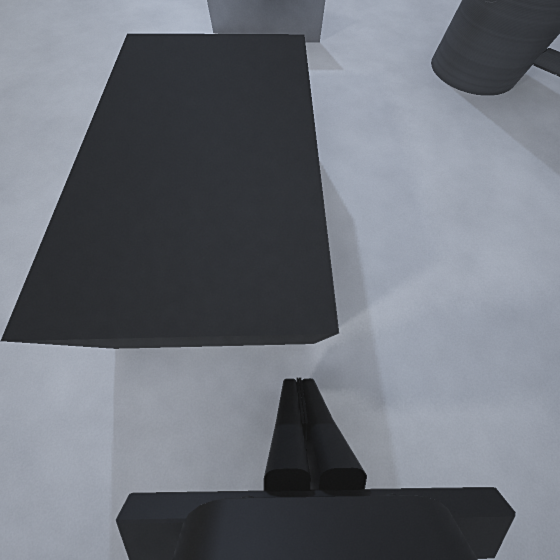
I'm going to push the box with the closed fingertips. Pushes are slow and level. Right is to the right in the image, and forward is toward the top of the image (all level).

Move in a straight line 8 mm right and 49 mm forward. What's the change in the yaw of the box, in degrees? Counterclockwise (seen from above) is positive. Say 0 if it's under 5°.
10

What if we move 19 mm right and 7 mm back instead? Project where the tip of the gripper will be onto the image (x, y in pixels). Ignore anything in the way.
(339, 408)
